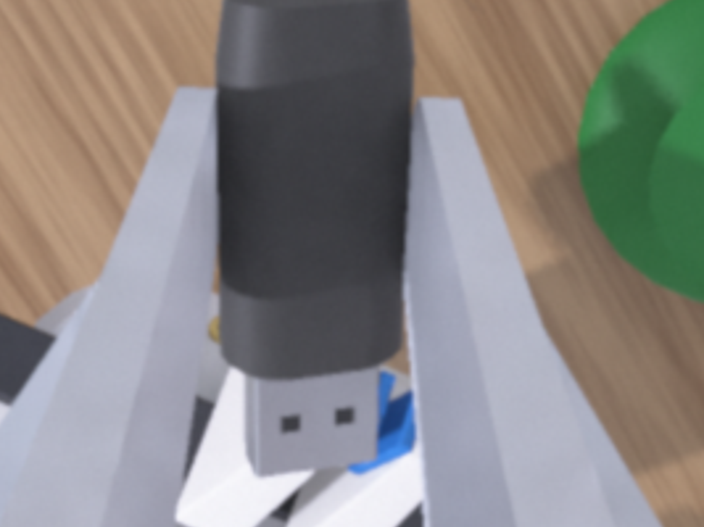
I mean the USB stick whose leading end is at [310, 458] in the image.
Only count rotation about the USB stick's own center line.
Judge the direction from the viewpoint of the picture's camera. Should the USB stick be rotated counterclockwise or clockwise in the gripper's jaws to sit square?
clockwise

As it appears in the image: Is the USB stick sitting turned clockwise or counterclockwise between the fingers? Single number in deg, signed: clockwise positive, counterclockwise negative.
-17.5

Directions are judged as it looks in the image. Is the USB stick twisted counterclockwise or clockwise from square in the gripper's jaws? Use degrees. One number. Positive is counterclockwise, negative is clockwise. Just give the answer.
17.5
